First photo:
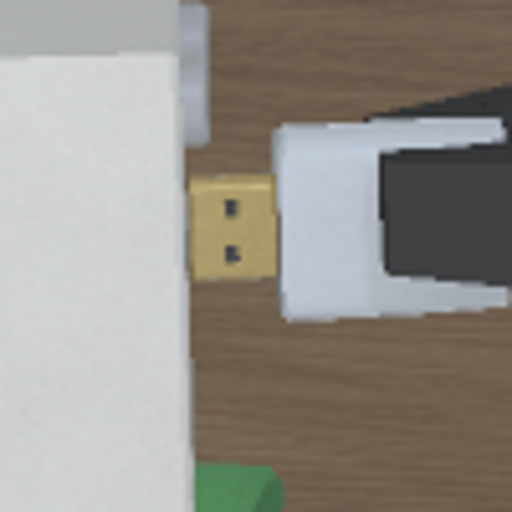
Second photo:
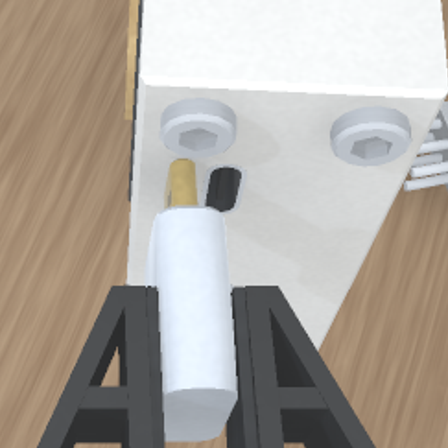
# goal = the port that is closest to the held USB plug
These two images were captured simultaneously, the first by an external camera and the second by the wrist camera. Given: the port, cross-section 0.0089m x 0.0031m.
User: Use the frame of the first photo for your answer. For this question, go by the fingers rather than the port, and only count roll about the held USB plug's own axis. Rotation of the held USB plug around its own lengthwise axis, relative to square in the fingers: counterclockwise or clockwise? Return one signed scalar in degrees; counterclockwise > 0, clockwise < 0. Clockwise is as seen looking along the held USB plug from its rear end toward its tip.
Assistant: 0
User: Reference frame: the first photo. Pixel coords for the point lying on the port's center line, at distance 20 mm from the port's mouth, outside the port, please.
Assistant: (439, 228)
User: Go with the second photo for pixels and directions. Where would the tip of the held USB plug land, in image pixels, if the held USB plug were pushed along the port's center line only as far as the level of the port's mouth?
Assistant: (178, 177)
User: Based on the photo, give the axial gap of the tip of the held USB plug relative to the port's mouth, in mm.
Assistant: 0 mm
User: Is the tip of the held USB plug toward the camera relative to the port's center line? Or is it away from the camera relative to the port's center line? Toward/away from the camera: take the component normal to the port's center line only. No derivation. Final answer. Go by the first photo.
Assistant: toward
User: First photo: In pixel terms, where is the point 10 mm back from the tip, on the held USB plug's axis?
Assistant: (315, 222)
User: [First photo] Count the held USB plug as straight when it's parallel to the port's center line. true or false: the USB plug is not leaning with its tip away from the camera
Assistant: true
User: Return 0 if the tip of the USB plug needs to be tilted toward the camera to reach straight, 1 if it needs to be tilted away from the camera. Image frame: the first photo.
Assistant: 1
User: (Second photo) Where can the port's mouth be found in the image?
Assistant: (222, 190)
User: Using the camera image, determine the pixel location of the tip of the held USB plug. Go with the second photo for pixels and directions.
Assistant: (178, 179)
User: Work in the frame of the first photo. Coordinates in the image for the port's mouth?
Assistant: (185, 236)
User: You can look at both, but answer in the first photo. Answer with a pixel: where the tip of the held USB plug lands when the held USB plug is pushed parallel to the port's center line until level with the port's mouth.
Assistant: (184, 229)
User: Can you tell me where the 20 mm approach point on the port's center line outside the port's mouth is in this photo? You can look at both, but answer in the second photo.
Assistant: (220, 375)
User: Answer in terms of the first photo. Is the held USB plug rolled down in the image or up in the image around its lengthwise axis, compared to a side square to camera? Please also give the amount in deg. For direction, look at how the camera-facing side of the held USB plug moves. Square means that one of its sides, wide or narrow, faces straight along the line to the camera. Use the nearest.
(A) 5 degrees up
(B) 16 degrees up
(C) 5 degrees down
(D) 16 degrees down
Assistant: D
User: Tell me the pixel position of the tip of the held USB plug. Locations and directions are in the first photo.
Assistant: (187, 229)
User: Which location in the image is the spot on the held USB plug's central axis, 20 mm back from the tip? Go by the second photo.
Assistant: (189, 367)
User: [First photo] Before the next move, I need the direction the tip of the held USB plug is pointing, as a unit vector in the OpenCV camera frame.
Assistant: [-0.99, 0.05, -0.10]
